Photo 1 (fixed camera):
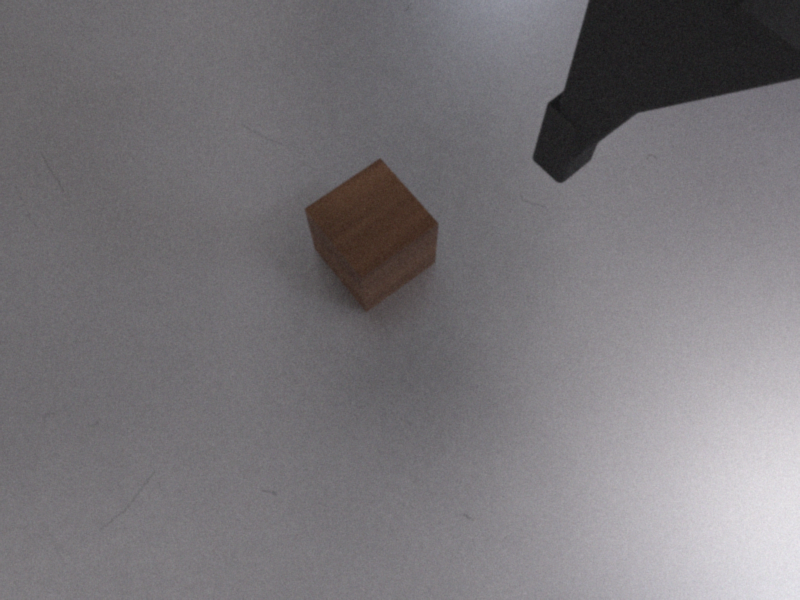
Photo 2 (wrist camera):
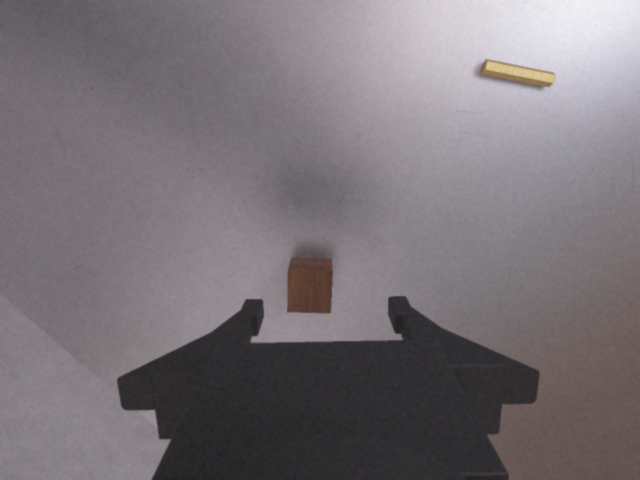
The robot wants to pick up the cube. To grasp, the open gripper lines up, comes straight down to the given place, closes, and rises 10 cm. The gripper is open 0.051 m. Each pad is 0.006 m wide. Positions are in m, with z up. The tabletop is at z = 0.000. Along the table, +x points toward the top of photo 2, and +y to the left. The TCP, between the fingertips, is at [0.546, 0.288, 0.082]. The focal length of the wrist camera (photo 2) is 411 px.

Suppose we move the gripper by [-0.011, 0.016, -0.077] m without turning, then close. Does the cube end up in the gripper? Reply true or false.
true

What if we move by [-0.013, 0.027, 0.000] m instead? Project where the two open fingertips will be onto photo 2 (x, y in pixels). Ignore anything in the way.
[201, 336] and [322, 334]

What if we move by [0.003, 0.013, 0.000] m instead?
[231, 302] and [355, 300]
